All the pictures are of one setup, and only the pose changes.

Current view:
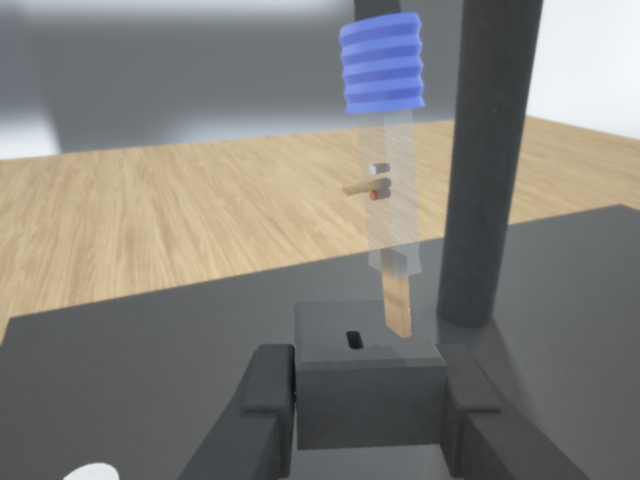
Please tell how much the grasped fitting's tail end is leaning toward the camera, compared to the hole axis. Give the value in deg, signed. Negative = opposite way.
1

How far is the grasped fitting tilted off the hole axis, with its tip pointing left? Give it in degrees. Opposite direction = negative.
-6
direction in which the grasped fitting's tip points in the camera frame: [0.11, 0.95, 0.29]
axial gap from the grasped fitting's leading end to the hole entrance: 4.8 mm

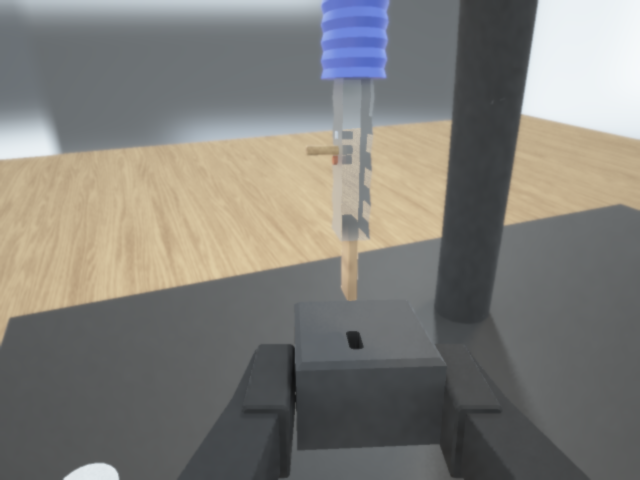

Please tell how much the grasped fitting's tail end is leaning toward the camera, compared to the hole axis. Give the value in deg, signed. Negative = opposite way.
0

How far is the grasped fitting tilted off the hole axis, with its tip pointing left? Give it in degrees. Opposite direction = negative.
0
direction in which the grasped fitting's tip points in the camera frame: [0.00, 0.96, 0.29]
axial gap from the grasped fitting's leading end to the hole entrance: 9.6 mm

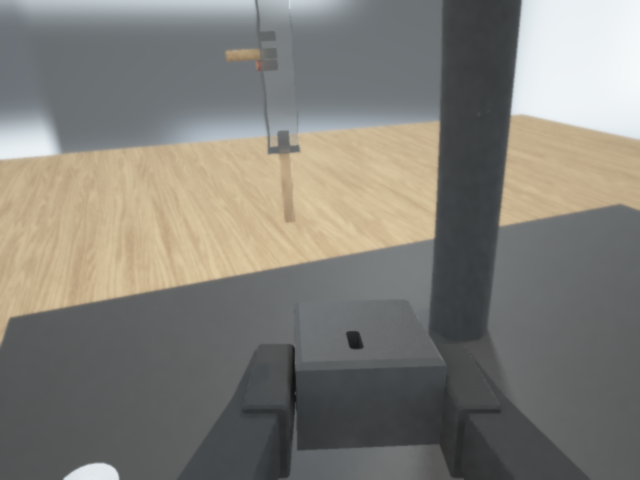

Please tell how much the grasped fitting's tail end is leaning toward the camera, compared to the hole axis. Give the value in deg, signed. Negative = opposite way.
2

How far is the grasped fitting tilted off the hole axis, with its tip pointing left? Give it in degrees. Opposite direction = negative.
-3
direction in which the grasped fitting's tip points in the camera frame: [0.06, 0.95, 0.32]
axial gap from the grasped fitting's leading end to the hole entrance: 26.1 mm

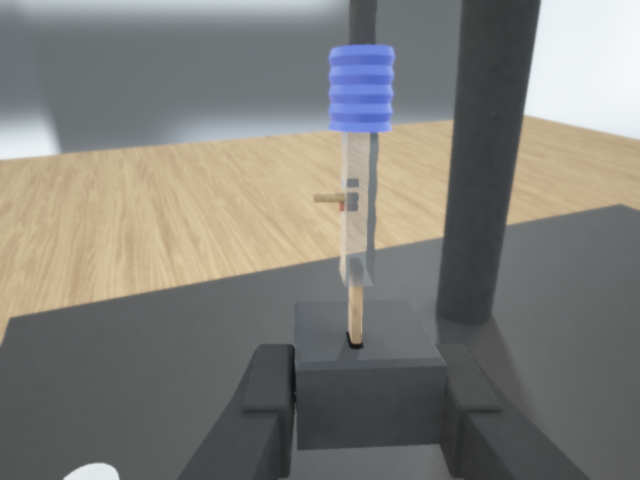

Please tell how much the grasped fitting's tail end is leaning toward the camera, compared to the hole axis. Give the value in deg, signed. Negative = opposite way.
0

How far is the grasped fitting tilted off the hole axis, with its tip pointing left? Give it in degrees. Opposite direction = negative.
0
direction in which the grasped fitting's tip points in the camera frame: [0.00, 0.96, 0.29]
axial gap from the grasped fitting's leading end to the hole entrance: 0.9 mm

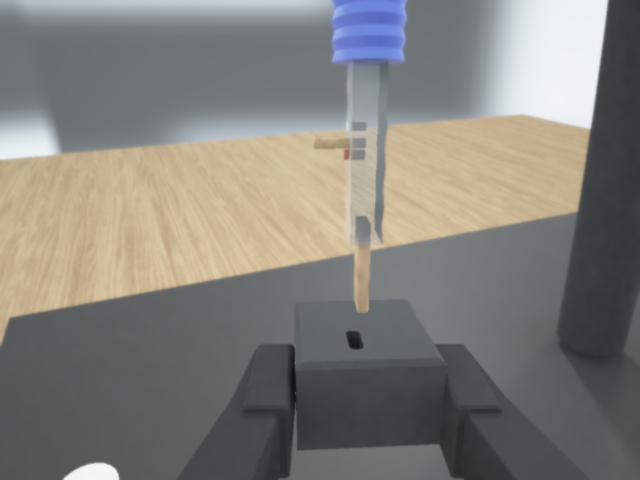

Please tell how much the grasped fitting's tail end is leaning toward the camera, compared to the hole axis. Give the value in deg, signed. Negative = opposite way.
0

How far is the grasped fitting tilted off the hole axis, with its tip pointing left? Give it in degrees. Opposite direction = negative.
0
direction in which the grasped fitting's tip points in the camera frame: [0.00, 0.96, 0.29]
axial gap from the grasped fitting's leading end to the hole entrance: 11.7 mm

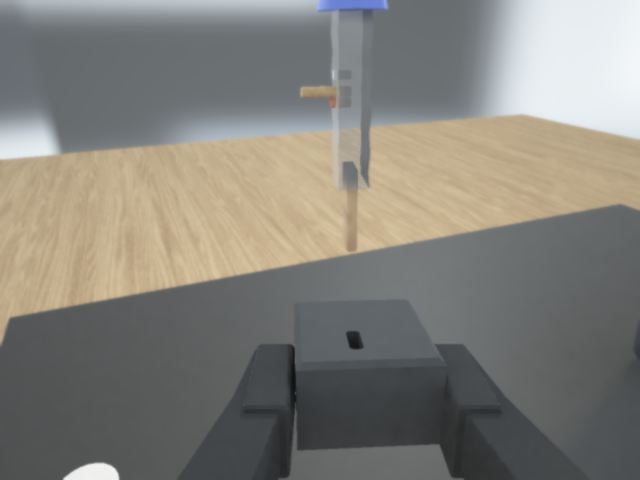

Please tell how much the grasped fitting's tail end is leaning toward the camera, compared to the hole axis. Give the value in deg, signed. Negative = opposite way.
7

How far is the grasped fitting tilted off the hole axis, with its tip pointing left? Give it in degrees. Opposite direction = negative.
-1
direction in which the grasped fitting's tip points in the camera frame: [0.02, 0.91, 0.41]
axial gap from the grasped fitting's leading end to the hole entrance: 20.1 mm

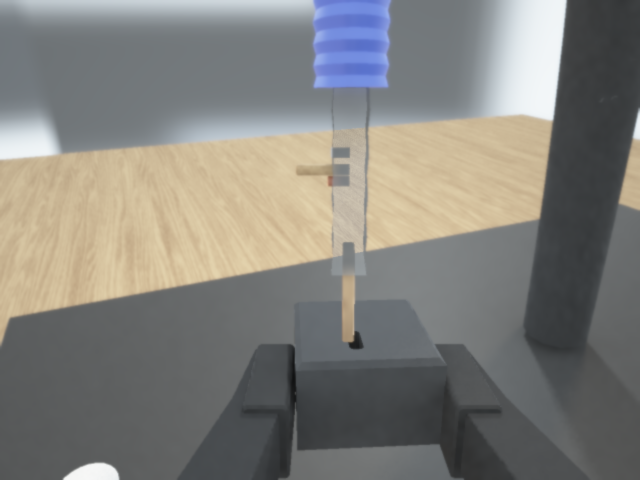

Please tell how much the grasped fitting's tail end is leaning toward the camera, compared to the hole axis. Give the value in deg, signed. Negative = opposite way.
0

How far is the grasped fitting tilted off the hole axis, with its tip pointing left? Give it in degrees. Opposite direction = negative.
0
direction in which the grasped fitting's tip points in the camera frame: [0.01, 0.96, 0.29]
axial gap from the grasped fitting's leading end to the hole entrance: 7.9 mm
